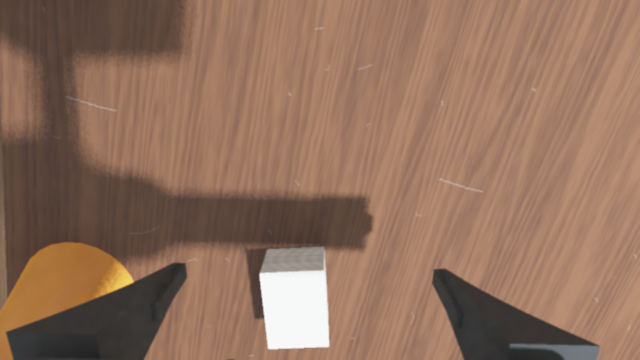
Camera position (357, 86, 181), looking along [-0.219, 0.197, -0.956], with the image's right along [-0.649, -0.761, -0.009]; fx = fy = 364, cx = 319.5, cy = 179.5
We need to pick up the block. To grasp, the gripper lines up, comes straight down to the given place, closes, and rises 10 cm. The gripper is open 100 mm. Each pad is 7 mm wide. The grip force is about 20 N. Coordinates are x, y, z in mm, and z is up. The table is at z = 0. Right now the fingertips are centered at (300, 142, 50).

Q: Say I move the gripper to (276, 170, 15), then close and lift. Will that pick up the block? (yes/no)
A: yes

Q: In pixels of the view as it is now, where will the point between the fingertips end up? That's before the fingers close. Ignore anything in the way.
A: (300, 298)

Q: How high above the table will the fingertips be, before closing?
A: 15 mm
